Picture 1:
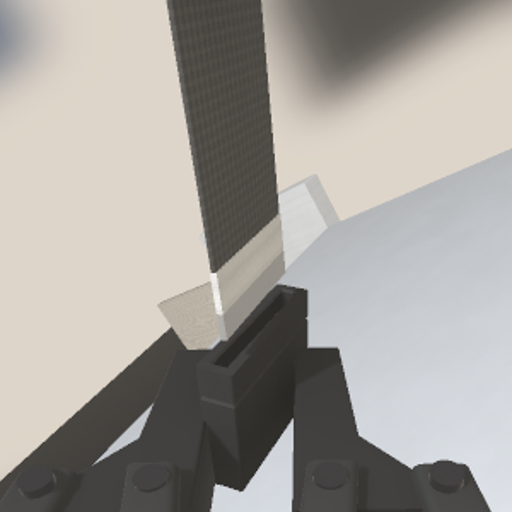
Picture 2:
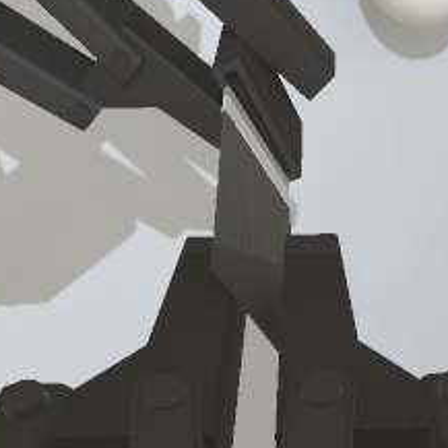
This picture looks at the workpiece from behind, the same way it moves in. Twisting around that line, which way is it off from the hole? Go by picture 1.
Counterclockwise.
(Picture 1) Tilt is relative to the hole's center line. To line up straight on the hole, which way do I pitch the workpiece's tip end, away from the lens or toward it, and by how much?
Away from the lens, 2°
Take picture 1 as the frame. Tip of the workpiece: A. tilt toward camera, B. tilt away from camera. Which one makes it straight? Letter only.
B
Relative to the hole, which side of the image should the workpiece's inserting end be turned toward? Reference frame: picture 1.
Left
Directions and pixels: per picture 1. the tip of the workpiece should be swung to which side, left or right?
left
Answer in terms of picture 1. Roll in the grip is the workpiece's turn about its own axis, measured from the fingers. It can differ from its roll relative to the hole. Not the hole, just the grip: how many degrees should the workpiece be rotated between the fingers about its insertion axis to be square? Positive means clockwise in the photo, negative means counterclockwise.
26°
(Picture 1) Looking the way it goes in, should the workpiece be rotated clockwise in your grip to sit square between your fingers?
Yes
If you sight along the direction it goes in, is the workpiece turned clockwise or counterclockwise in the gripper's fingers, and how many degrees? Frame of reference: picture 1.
Counterclockwise, 26 degrees
